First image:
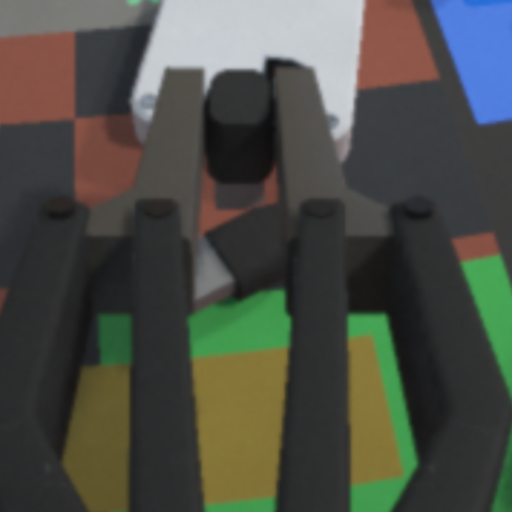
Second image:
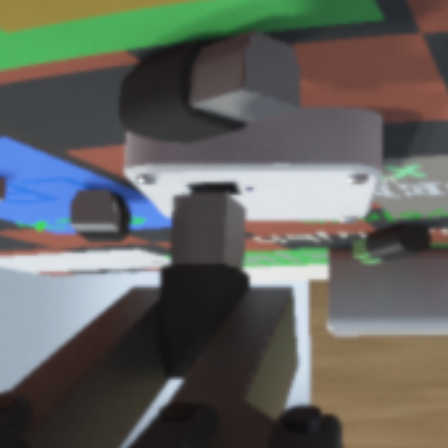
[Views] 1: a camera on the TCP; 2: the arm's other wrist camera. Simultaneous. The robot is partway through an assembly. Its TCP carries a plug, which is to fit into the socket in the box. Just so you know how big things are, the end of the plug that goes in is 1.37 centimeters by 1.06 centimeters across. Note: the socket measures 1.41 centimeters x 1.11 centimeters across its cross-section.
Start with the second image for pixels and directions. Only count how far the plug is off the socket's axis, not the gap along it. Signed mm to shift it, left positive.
-1 mm
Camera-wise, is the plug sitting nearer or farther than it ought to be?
nearer
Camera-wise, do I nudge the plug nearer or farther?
farther
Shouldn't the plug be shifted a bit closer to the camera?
No
